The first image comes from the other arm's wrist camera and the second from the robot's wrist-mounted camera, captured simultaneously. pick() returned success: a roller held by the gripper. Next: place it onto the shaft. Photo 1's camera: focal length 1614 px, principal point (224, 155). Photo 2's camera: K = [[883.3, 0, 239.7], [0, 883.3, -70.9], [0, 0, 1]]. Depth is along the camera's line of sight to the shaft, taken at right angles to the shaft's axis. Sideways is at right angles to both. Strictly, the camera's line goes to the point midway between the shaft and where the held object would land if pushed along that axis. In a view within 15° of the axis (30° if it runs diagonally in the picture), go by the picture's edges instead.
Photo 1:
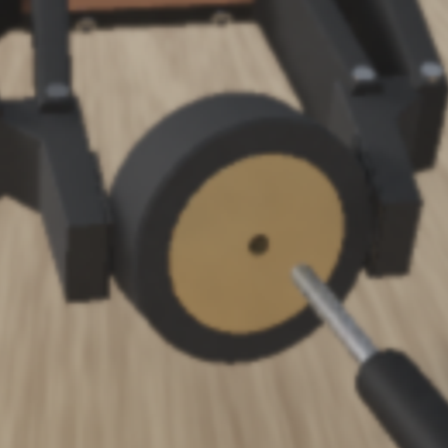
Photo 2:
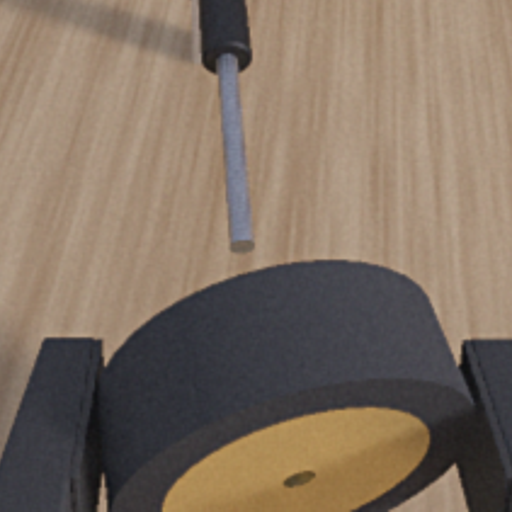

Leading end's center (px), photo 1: (258, 245)
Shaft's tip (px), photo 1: (301, 274)
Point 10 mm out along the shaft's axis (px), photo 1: (284, 253)
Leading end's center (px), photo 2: (268, 358)
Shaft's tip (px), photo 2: (242, 246)
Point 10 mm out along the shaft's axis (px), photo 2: (247, 305)
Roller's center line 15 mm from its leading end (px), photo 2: (295, 465)
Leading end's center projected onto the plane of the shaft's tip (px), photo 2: (258, 250)
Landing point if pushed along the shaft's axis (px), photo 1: (287, 282)
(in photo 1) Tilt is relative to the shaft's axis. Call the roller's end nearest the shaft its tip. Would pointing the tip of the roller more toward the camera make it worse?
No
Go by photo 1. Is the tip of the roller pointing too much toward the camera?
No
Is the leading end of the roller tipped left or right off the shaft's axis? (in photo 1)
Right
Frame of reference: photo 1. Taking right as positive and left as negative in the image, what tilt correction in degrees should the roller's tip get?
-6°
